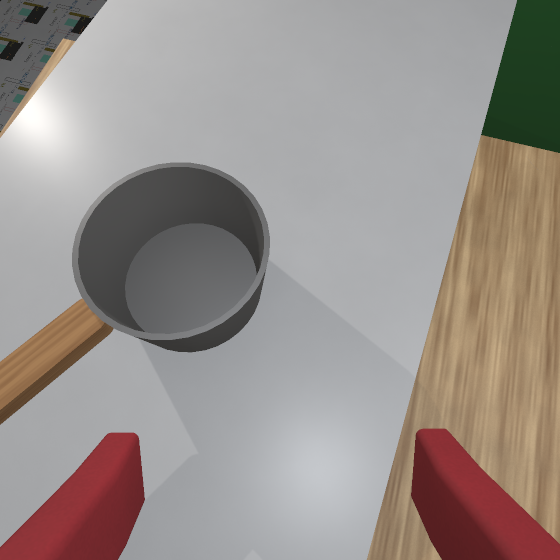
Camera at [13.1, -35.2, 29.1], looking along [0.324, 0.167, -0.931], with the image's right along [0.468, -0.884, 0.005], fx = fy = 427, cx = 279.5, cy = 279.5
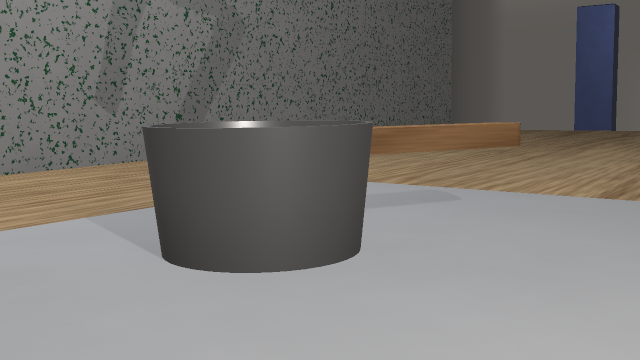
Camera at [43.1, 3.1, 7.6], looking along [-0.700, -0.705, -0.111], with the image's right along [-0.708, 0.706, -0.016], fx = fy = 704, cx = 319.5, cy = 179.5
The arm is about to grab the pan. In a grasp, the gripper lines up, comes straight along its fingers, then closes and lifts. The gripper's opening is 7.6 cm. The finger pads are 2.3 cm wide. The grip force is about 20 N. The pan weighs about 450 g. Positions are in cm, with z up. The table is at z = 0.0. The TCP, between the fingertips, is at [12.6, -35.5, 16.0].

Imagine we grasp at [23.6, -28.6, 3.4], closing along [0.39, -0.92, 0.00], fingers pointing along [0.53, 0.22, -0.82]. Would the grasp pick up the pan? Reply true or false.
true
